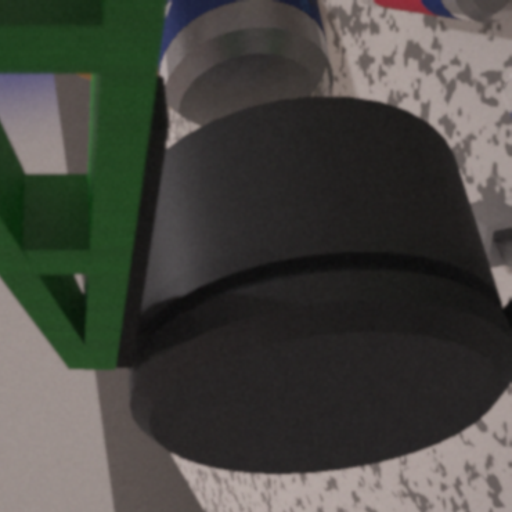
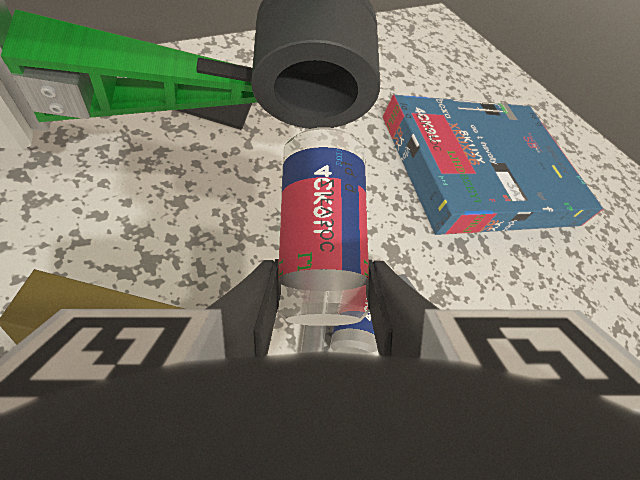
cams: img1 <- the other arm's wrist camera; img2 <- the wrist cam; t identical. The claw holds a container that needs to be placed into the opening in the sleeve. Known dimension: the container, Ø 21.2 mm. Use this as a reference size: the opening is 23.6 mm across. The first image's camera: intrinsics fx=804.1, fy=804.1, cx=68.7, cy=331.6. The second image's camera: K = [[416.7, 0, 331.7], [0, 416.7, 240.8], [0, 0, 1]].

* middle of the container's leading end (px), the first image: [247, 108]
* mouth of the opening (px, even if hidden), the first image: [282, 214]
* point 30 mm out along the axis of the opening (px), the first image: [251, 31]
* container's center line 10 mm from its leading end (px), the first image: [240, 53]
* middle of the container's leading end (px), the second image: [324, 146]
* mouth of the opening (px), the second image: [316, 91]
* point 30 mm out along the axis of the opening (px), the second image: [314, 187]
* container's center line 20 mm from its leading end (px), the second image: [323, 216]
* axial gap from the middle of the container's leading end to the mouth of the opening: 18.3 mm
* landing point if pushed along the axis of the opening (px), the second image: [324, 90]
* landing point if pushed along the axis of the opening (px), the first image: [266, 226]

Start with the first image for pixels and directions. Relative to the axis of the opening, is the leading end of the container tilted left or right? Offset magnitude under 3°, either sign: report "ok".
ok

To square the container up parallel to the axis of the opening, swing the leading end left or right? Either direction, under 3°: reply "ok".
ok

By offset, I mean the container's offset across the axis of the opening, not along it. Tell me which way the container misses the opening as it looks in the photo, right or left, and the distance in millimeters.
Left, 2.0 millimeters

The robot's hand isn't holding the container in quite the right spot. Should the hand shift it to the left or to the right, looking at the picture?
It should shift it to the right.

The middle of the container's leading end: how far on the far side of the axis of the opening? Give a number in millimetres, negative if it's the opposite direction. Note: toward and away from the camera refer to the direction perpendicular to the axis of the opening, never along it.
1.5
